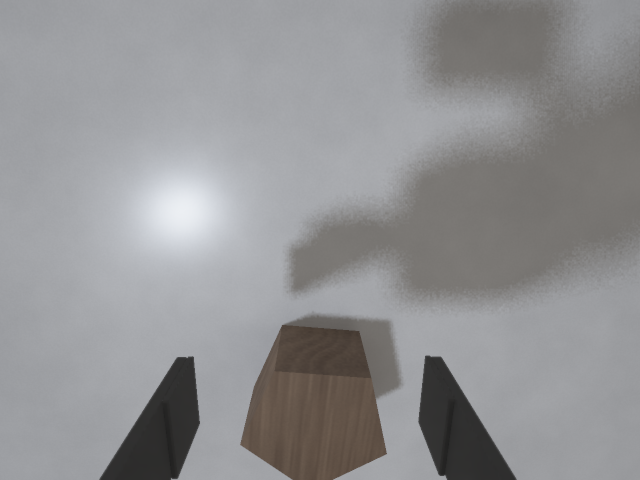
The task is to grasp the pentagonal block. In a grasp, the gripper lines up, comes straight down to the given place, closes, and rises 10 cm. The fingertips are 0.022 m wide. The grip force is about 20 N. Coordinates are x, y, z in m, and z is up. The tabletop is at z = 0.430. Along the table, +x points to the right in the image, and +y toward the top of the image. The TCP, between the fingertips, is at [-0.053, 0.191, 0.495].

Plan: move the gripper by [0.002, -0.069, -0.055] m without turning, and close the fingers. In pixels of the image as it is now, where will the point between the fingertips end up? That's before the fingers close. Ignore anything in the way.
[316, 434]

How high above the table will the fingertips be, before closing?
0.010 m

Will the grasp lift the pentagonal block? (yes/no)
no
